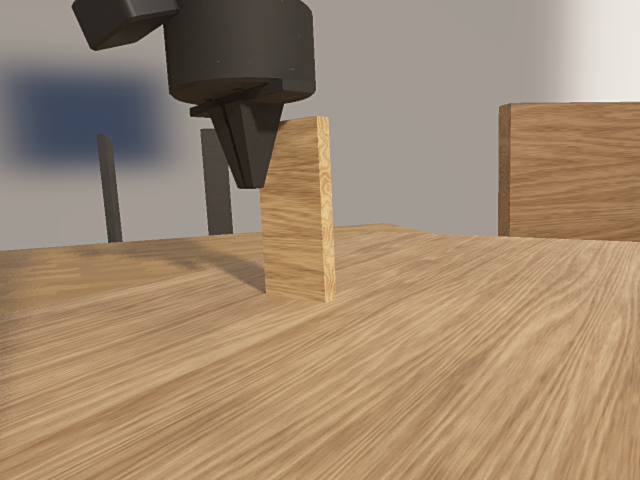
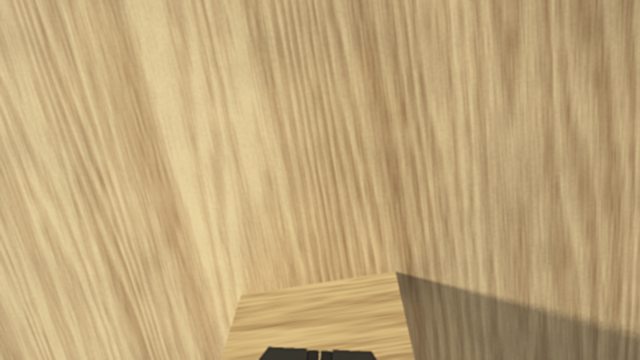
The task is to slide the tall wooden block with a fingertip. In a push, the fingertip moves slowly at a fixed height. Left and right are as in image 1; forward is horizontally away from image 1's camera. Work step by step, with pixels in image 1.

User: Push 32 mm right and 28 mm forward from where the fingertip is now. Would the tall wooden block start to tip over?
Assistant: Center of mass: (295, 210)
Path: (250, 188) to (304, 185)
The push is 73 mm up, and the edge of the base is 7 mm past the center of mass.
Tipping takes table friction over about 0.1, and most tables have more.
Answer: Yes.
